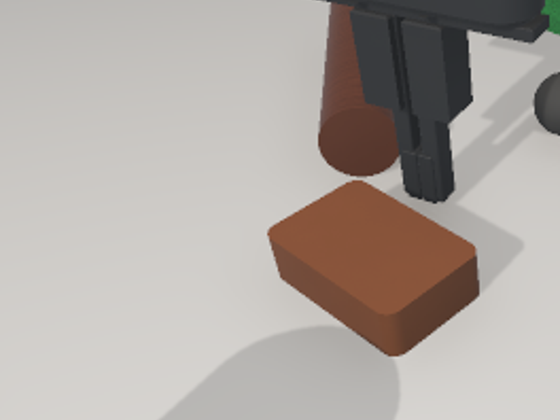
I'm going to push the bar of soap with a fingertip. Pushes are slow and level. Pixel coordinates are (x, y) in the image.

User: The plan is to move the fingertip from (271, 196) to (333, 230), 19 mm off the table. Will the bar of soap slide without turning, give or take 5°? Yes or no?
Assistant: Yes

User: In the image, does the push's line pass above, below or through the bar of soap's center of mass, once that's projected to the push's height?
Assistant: Through it

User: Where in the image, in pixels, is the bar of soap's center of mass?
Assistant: (374, 262)

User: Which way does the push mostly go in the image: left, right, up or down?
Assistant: right
